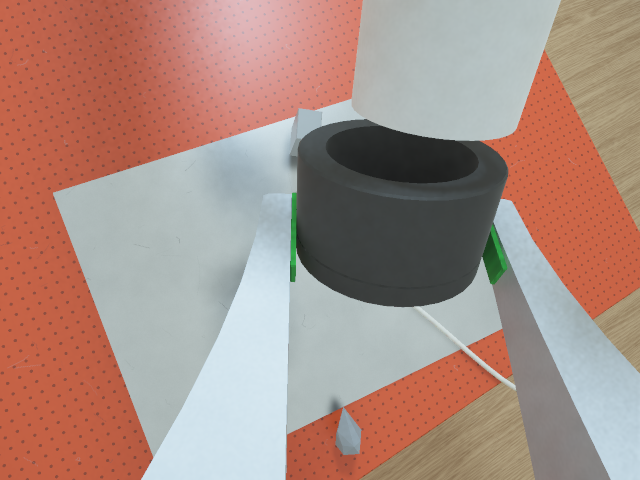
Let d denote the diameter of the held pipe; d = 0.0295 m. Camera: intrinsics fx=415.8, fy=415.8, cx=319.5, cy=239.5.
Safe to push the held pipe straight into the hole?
No. Shift the held pipe 0.45 cm left and 0.31 cm to the far side. Then push it straight in.
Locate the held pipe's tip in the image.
(431, 110)
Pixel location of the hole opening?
(400, 150)
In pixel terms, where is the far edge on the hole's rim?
(406, 127)
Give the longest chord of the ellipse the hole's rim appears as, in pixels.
154 px
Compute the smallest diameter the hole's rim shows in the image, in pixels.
54 px
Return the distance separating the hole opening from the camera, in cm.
8.8 cm
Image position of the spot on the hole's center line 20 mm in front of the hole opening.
(418, 42)
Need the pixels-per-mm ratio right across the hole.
5.0
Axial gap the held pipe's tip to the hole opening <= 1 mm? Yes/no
no
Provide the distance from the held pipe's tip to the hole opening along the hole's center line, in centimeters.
0.93 cm
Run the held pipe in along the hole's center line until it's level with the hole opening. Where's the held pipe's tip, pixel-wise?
(422, 159)
